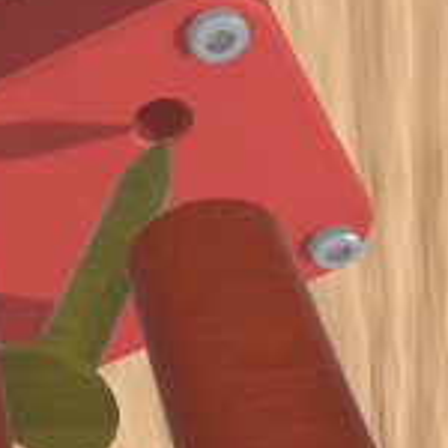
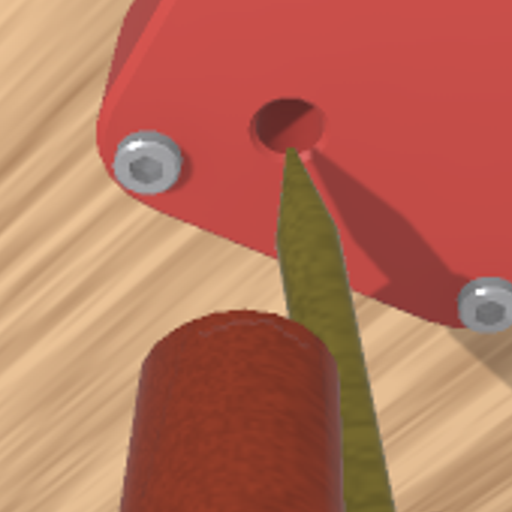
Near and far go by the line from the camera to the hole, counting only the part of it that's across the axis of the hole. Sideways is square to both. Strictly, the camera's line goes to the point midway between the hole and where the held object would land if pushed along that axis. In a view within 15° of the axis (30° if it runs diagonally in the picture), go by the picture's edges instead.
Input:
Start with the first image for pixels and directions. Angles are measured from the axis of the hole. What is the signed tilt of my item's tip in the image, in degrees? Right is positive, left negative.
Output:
25°
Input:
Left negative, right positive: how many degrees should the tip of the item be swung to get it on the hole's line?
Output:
-25°
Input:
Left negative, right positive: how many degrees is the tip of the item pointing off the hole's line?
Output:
25°
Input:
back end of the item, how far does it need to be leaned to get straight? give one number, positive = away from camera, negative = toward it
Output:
+16°
